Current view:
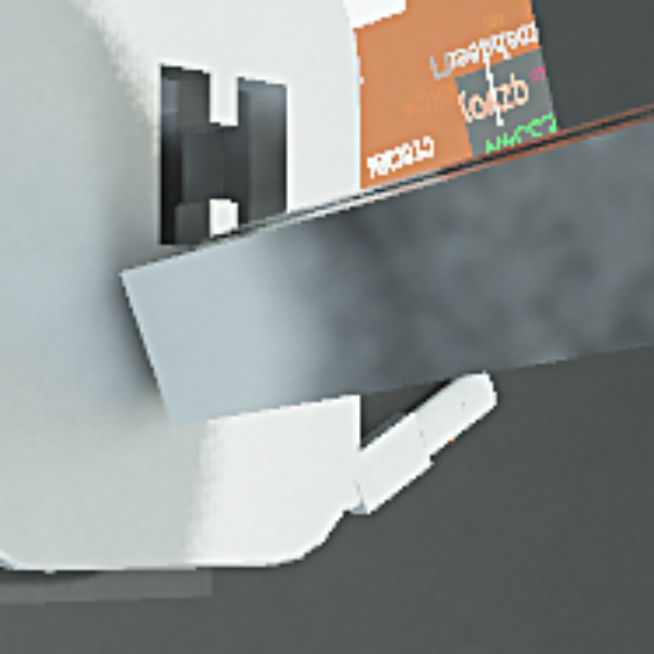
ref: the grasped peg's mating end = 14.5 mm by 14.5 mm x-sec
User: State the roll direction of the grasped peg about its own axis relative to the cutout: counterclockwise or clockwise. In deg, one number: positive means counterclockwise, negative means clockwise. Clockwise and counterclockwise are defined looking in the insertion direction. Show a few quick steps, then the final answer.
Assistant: Across its leading end, its midline runs from (176, 255) to (223, 395)
Matched to the cutout, that would run from (195, 252) to (204, 399)
So it's rolled about 20° counterclockwise
Answer: 20

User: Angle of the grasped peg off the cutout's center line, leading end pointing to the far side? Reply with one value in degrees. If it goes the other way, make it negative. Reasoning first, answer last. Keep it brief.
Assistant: Leading end at (200, 326)
30 mm back along its center line: (458, 265)
If it were straight, that would be at (473, 298)
The difference has a component of 10.1 px to the near side
At about 8.4 px/mm, that's 10.1 / 8.4 = 1.2 mm
Its tail end leans asin(1.2 / 30) = 2° that way, so its leading end points to the far side
Answer: 2

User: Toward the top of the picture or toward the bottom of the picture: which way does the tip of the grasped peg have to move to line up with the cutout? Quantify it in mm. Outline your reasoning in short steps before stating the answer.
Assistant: Leading end at (200, 326), cutout at (223, 162)
Gap along the axis ≈ 2.3 mm
Pushed straight in, it lands at (182, 327)
Its miss has a component of 157.5 px toward the bottom of the picture
Scale that way ≈ 10.84 px/mm
Offset = 157.5 / 10.84 = 14.5 mm
Answer: Up, 14.5 mm

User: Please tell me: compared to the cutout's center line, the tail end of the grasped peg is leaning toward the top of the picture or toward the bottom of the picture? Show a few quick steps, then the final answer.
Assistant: Leading end at (200, 326)
30 mm back along its center line: (458, 265)
If it were straight, that would be at (473, 298)
The difference has a component of 35.6 px toward the top of the picture
At about 12.88 px/mm, that's 35.6 / 12.88 = 2.8 mm
Its tail end leans asin(2.8 / 30) = 5° that way, so its leading end points toward the bottom of the picture
Answer: Up

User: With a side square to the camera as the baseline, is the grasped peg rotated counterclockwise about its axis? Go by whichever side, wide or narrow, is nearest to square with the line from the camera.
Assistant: Yes

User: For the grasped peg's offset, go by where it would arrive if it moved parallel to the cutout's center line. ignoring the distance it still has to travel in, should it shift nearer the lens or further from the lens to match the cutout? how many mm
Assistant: further from the lens, 8.0 mm
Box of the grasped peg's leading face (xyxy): [128, 236, 269, 418]
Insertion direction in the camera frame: [-0.55, 0.01, 0.83]
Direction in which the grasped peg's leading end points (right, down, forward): [-0.50, 0.10, 0.86]
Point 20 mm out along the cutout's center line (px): (393, 129)
